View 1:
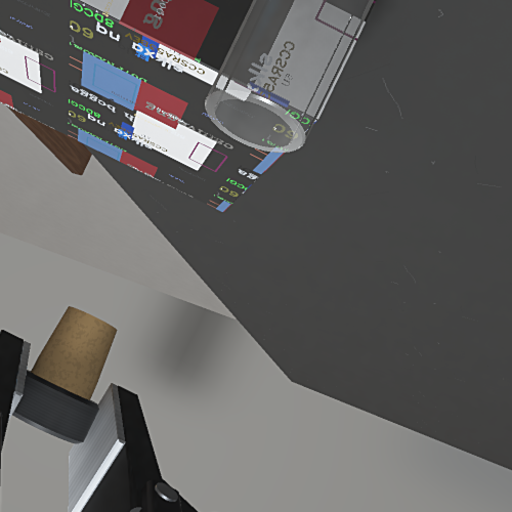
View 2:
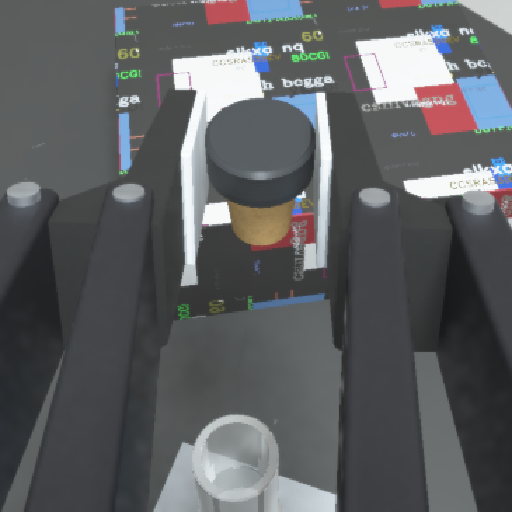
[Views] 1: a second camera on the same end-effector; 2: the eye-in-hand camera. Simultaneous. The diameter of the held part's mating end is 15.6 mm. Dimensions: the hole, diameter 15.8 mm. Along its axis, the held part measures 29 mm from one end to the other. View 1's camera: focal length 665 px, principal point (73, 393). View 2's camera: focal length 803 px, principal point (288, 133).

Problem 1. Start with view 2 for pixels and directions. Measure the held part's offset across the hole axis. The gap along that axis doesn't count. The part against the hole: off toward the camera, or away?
away
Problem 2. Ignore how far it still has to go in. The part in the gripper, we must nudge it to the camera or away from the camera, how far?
To the camera, 34.5 mm.
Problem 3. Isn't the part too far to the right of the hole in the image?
Yes
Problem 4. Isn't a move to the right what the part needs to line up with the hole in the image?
No
